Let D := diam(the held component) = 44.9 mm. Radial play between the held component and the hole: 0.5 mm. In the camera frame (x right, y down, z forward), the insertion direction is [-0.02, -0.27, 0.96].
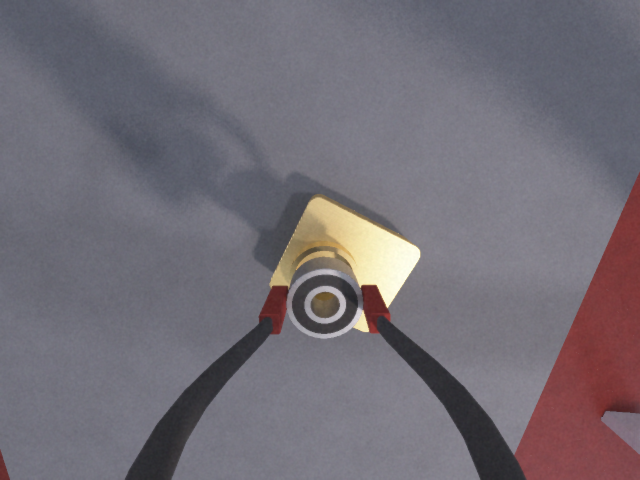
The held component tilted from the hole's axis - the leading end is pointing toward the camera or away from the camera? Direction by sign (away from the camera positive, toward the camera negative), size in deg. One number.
0.7

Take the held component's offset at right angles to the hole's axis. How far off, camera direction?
4.8 mm too close to the camera.

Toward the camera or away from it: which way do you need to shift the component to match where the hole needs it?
Away

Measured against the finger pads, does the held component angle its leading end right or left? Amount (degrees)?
Left, 1.6°
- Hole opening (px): [324, 279]
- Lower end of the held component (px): [324, 288]
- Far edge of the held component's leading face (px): [324, 318]
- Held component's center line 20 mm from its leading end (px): [325, 304]
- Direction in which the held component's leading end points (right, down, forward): [-0.04, -0.25, 0.97]
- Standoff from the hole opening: 25.3 mm
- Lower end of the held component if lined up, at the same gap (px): [324, 295]
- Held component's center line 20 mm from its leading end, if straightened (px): [324, 304]
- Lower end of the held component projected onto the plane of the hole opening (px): [323, 273]
